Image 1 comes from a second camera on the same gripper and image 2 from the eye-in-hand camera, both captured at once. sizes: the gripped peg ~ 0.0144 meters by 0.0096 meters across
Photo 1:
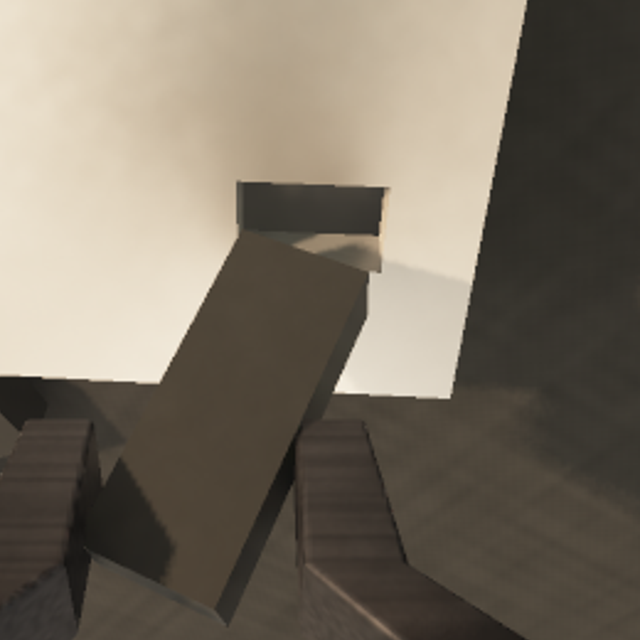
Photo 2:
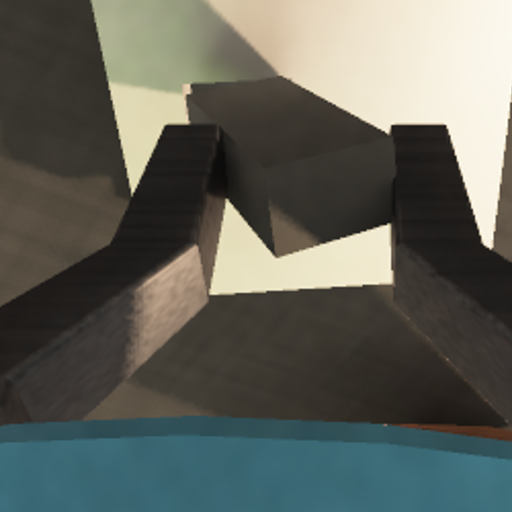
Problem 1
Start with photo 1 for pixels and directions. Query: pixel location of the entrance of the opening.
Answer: (310, 228)
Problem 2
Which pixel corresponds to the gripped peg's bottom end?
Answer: (306, 272)
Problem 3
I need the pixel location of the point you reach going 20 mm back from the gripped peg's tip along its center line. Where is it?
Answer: (227, 434)
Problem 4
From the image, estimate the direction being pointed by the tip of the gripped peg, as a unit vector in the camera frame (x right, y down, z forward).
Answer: [0.42, -0.82, 0.39]
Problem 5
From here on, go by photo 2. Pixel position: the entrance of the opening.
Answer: (239, 112)
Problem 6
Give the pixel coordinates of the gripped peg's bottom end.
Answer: (238, 116)
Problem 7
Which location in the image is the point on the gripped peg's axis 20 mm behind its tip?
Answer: (284, 153)
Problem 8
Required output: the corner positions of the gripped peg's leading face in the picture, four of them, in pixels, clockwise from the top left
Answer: (185, 94), (281, 75), (288, 136), (194, 159)
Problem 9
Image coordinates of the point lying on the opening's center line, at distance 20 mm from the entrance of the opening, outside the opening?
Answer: (231, 207)
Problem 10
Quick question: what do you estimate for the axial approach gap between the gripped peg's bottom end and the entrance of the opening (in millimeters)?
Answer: 4.5
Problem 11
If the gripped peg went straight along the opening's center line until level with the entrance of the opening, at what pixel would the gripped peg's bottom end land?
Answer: (240, 98)
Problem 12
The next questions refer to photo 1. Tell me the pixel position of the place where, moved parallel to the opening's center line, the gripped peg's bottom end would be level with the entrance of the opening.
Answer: (307, 247)
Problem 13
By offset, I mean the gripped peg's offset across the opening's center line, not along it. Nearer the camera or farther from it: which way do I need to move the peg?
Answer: Nearer the camera.
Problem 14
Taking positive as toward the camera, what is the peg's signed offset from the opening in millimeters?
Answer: -2.7 mm
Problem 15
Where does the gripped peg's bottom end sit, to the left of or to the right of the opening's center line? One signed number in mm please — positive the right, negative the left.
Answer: -0.2
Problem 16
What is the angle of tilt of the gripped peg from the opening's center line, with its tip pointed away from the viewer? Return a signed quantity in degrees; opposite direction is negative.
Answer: -23
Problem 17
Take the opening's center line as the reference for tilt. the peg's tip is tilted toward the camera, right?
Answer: yes
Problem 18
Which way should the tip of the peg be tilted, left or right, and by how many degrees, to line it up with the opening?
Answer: Left, 21 degrees
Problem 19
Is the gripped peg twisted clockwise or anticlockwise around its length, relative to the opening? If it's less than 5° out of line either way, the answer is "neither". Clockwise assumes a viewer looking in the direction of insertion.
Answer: neither
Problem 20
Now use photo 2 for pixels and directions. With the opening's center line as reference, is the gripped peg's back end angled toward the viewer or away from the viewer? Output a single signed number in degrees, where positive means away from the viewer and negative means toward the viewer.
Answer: -26
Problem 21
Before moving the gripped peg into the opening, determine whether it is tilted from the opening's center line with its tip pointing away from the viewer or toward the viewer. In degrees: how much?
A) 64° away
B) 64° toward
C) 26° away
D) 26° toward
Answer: C
